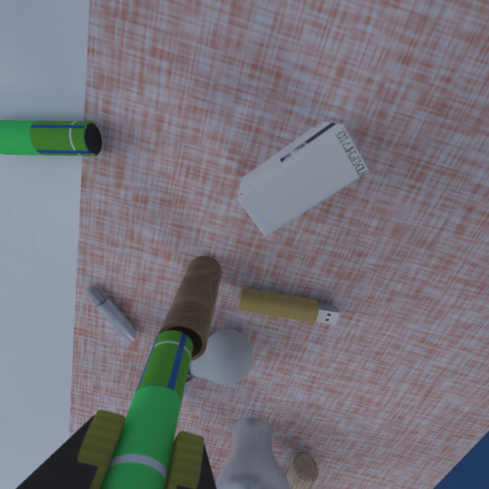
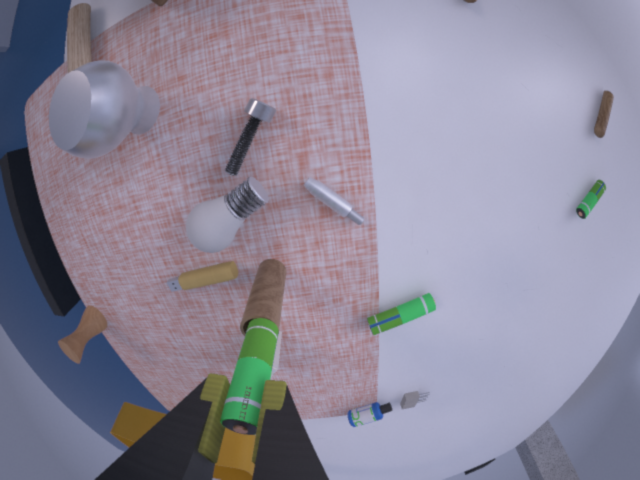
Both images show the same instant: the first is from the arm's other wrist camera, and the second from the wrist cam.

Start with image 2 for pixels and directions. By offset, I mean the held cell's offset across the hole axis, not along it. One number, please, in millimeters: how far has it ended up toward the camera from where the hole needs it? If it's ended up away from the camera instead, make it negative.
+2.1 mm

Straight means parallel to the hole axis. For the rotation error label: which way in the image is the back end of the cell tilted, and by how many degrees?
Left, 2°

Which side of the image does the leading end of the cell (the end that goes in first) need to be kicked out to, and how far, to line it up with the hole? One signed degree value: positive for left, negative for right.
2°

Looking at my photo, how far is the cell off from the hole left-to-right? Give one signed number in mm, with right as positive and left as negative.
+1.9 mm

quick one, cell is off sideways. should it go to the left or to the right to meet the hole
to the left
